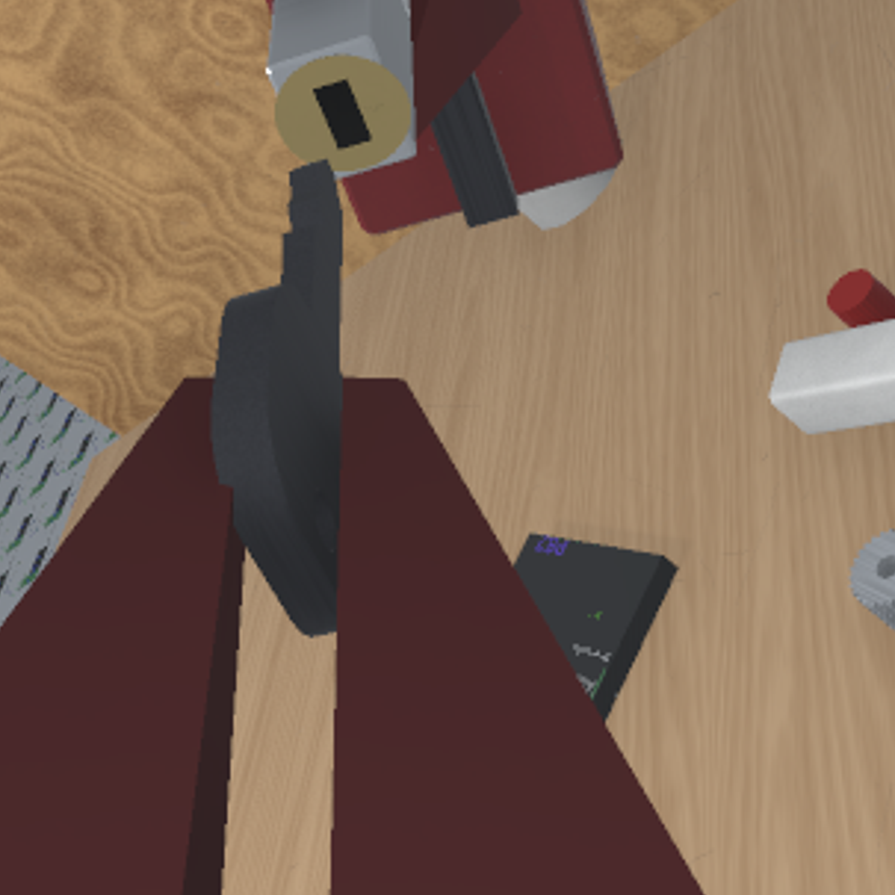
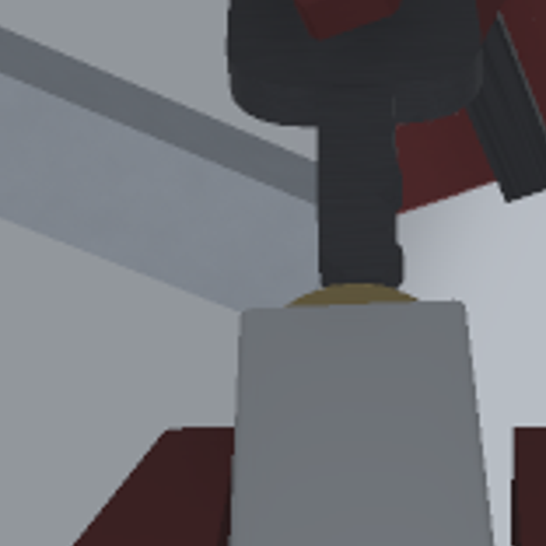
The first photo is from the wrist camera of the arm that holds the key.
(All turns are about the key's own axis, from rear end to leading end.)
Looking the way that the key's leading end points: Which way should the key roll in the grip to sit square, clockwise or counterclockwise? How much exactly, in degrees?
20° clockwise
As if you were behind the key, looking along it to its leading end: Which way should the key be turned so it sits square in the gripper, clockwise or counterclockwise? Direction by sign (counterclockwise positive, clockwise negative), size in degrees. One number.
-20
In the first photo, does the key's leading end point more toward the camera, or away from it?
Away
